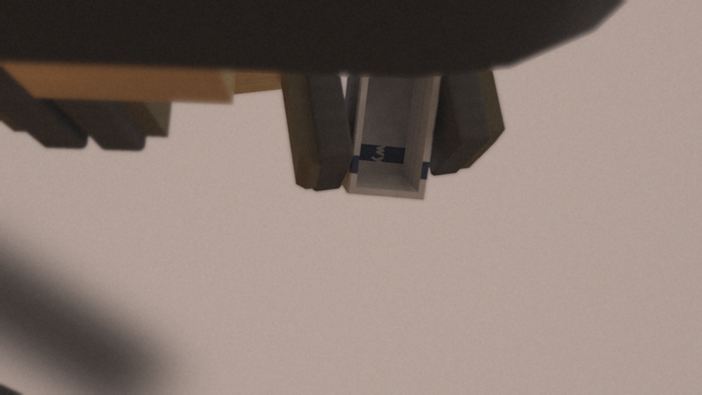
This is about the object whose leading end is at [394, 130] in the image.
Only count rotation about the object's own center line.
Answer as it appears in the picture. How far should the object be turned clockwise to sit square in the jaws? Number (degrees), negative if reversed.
-12.1
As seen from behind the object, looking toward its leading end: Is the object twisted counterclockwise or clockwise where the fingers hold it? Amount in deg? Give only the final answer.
12.1 deg counterclockwise
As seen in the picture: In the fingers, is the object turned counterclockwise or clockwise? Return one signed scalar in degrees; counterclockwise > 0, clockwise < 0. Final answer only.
-12.1
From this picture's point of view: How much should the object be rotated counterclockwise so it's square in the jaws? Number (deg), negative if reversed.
12.1
